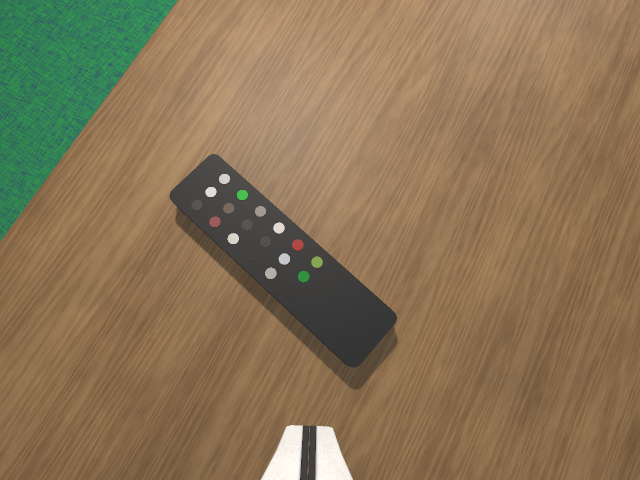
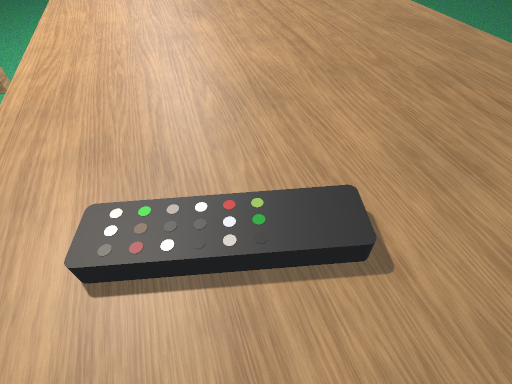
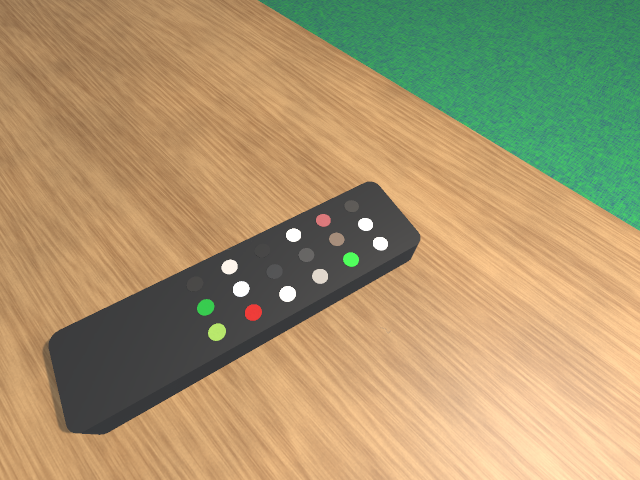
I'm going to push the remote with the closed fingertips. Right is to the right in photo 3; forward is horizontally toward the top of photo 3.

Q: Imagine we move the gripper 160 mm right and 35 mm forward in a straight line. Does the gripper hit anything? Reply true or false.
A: false
